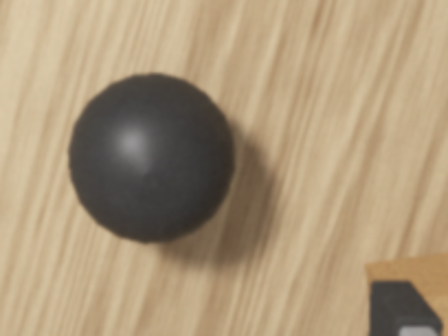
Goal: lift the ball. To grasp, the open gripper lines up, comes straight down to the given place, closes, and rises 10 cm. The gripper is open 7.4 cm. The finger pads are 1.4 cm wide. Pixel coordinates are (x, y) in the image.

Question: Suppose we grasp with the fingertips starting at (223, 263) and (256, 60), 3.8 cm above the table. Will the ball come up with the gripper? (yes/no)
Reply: no
